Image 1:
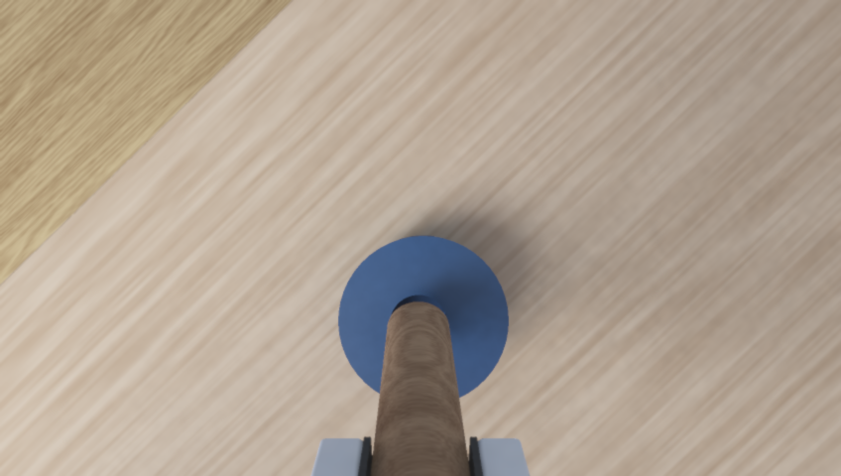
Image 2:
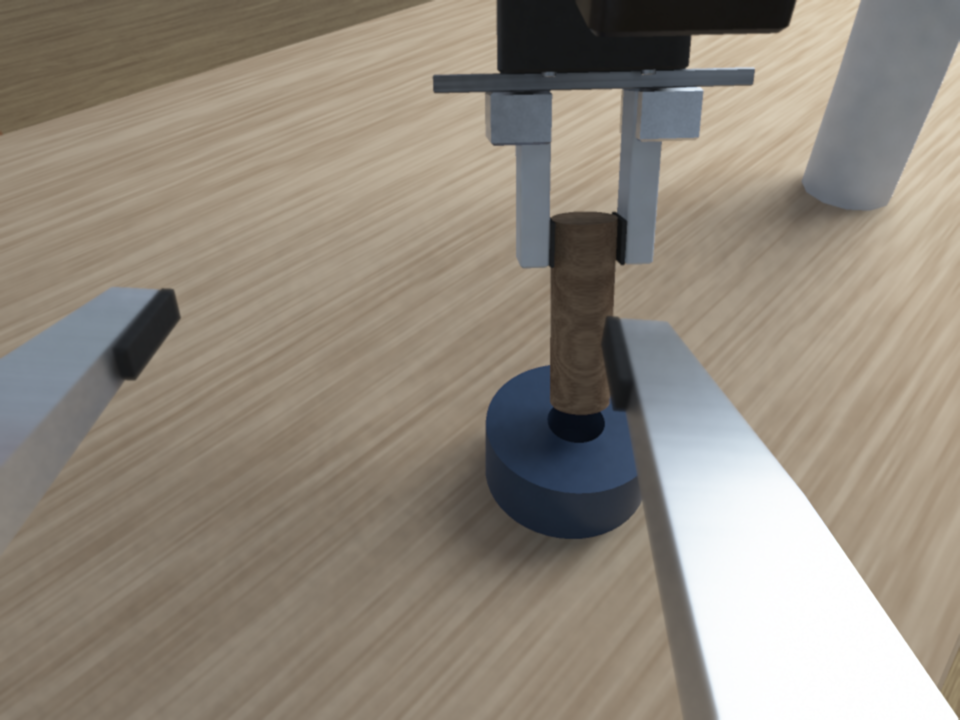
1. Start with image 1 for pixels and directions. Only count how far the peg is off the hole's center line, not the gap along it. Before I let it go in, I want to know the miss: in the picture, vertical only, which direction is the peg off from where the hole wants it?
Up
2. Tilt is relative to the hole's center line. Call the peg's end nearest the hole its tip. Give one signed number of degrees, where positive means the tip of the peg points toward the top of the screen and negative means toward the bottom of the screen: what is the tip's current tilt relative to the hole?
20
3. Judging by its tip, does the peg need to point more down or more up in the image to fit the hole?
down
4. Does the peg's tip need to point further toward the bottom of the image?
Yes
